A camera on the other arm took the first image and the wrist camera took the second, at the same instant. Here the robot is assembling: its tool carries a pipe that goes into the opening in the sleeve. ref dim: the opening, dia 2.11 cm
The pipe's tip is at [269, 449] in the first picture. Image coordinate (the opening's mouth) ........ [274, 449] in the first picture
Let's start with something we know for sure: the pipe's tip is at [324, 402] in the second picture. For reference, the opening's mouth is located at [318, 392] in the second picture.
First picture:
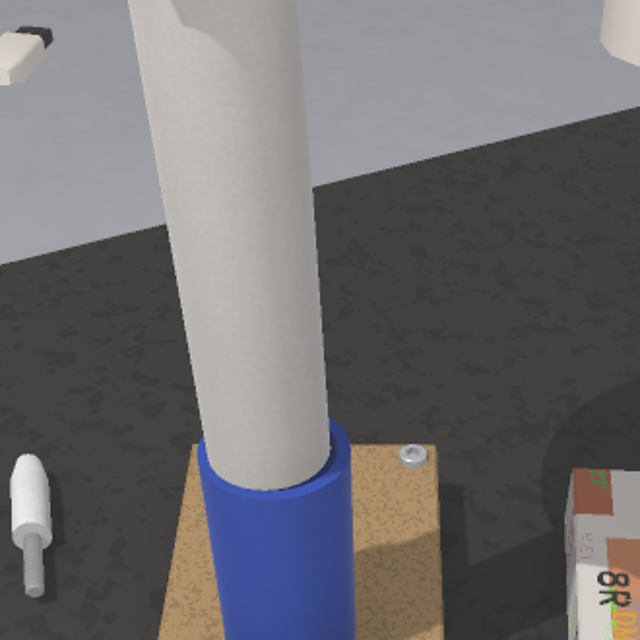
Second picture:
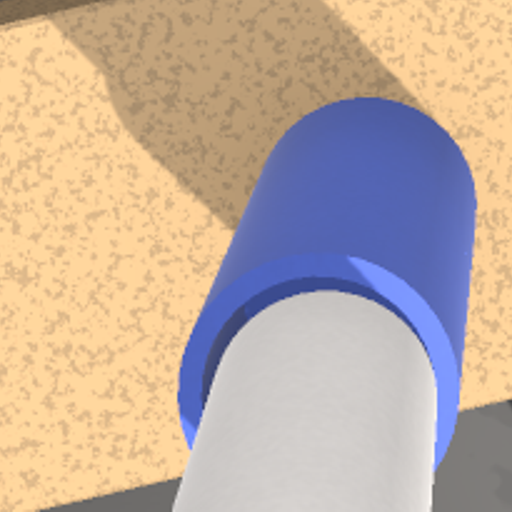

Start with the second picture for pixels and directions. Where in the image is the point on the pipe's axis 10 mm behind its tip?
[313, 461]
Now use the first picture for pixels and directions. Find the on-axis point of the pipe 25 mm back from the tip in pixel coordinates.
[252, 315]
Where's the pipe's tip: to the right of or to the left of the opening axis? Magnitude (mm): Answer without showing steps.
0.8 mm left
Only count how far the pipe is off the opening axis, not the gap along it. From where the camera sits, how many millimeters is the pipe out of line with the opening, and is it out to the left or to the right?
0.8 mm, to the left
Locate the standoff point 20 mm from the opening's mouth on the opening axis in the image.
[264, 344]
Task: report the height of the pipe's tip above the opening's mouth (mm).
0.5
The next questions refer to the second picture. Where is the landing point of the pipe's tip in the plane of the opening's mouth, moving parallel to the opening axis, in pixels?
[325, 400]
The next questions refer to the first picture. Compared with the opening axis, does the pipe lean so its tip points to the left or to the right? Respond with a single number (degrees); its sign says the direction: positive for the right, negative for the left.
+1
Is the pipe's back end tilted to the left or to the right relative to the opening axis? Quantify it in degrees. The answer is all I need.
1° left
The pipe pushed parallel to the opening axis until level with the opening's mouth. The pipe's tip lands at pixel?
[269, 451]
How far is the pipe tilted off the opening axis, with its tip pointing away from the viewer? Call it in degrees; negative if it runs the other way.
+1
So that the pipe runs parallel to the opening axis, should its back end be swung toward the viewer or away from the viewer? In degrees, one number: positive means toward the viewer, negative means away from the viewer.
-1
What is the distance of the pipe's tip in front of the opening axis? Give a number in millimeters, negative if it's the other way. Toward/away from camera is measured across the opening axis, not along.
+0.4
